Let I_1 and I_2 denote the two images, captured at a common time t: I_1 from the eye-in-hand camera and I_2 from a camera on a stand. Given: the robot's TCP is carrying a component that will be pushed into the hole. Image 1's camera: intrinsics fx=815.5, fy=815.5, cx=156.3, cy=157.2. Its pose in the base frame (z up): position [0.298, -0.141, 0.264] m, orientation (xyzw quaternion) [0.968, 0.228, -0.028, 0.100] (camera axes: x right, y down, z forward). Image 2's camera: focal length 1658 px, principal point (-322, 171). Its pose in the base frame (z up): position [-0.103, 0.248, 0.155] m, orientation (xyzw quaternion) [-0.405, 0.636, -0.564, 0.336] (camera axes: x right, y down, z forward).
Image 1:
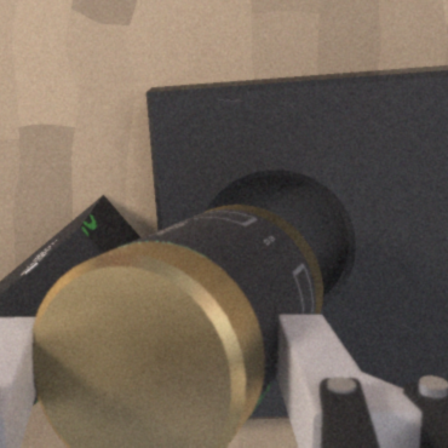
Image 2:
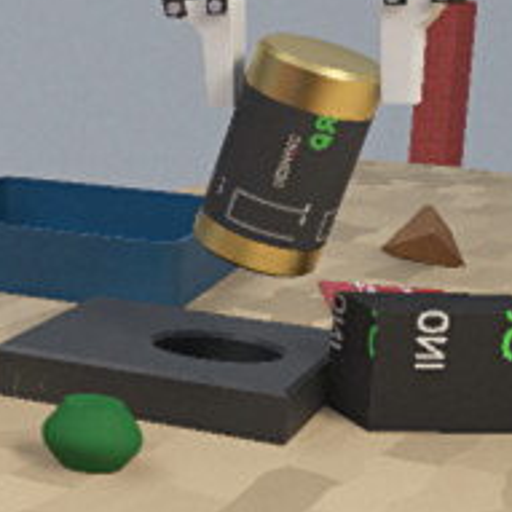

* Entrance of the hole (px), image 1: (275, 247)
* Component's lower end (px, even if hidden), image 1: (243, 284)
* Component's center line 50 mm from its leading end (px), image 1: (178, 334)
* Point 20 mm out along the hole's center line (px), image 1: (278, 266)
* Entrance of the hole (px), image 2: (217, 345)
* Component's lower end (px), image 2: (252, 251)
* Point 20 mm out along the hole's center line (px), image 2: (221, 292)
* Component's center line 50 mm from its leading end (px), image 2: (298, 125)
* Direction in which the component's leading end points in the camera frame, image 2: [-0.19, 0.91, 0.38]
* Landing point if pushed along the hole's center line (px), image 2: (244, 350)
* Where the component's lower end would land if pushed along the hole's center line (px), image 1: (242, 245)
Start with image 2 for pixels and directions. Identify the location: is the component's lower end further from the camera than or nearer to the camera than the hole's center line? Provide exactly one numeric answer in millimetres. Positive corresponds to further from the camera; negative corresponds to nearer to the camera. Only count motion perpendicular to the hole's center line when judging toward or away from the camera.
-3.3
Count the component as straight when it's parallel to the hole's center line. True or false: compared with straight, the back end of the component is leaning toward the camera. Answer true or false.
true
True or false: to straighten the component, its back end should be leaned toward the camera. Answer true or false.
false
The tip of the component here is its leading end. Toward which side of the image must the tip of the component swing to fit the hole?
Right
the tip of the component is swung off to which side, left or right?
left
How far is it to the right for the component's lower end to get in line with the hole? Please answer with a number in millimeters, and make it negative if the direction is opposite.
-9.7
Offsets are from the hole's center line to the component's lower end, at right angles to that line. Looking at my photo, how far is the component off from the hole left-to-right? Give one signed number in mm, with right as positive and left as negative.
+9.7 mm
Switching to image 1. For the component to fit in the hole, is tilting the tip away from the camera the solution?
No
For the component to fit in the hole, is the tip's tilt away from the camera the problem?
Yes
